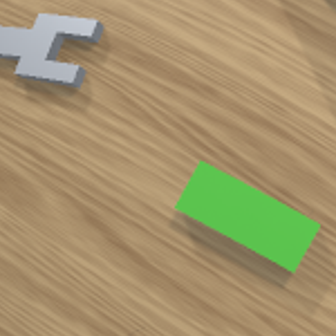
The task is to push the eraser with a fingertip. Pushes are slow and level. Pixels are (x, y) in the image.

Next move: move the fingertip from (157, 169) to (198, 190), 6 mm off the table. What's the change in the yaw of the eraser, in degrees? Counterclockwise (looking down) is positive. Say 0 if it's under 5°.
0
